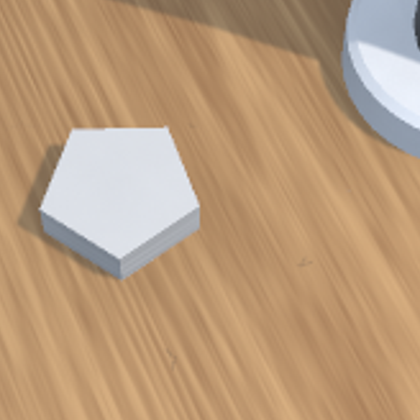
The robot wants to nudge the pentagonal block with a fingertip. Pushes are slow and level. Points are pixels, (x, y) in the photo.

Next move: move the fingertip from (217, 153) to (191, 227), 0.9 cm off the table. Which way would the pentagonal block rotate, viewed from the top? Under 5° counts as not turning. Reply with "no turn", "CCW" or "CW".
CW
